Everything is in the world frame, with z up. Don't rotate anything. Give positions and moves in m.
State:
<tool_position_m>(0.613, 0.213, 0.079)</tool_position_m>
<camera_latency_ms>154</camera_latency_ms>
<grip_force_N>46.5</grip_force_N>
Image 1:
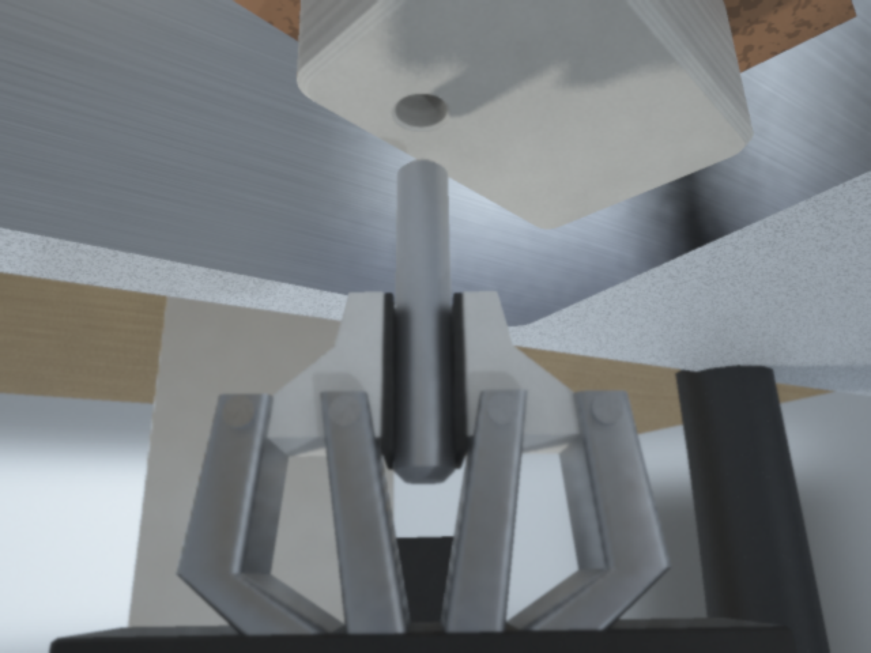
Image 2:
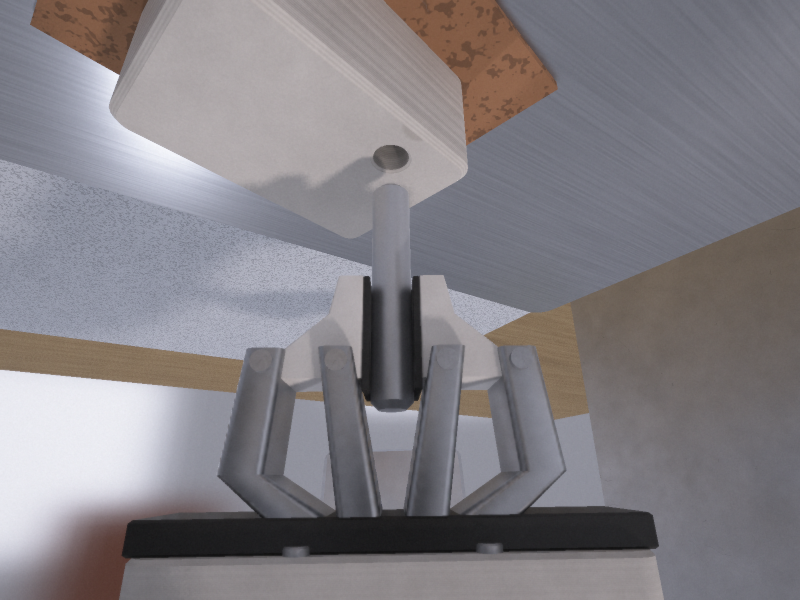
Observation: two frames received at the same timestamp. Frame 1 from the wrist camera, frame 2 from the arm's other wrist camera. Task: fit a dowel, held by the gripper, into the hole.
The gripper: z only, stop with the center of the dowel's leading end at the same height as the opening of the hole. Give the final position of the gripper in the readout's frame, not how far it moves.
(0.613, 0.213, 0.068)
